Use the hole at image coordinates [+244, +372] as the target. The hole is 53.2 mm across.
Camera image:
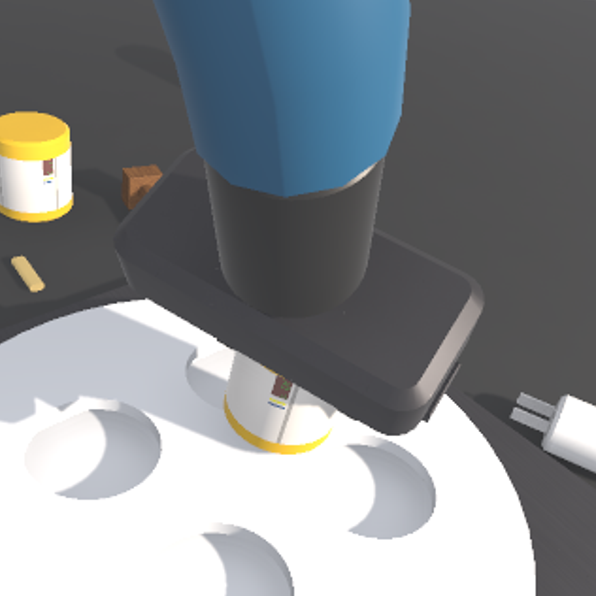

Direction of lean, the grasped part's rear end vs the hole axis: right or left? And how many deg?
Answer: Right, 5 deg

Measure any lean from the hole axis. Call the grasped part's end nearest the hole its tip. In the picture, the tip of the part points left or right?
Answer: left

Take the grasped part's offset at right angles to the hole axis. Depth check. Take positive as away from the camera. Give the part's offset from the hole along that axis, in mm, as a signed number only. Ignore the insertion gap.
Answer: -26.8

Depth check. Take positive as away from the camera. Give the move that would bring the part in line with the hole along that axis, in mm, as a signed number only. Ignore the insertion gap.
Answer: +26.8

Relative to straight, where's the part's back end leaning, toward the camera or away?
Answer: It's leaning toward the camera.
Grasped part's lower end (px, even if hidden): [277, 413]
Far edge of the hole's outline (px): [251, 336]
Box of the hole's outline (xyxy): [185, 335, 302, 414]
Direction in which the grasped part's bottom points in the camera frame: [-0.21, 0.73, 0.65]
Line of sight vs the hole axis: 49 deg
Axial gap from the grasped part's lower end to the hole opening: 4.3 mm
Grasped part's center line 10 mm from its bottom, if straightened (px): [280, 396]
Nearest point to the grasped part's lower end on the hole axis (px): [245, 365]
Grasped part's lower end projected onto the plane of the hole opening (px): [276, 420]
